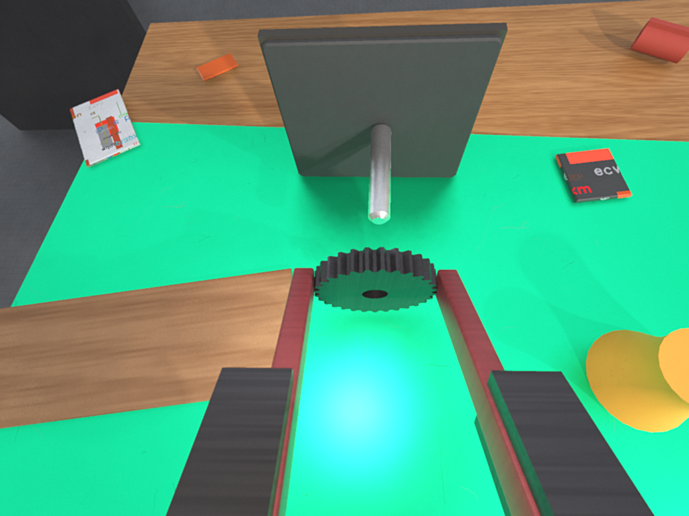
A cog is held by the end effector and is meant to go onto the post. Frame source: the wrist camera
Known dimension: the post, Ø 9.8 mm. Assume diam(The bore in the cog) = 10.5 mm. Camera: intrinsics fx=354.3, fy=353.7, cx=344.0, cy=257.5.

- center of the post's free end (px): (378, 221)
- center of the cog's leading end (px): (374, 274)
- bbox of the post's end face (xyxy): [372, 217, 385, 224]
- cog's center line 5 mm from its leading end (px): (374, 285)
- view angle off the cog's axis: 67.0°
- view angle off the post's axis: 60.3°
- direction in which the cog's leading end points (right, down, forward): [0.01, -0.90, 0.43]

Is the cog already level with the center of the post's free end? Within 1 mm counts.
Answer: no
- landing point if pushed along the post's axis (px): (375, 222)
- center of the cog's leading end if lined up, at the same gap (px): (377, 272)

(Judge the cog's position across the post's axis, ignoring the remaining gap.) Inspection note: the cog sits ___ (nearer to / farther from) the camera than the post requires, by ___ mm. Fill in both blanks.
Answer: Farther from, 2 mm

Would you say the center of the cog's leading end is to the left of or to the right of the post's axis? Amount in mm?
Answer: 1 mm left

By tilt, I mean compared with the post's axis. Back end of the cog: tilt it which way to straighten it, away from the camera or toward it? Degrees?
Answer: Away from the camera, 1.9°

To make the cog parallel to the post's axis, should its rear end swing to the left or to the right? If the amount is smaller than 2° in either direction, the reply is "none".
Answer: left

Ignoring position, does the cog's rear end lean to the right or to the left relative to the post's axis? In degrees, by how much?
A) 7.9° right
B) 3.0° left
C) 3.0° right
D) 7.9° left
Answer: C
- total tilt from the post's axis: 3.5°
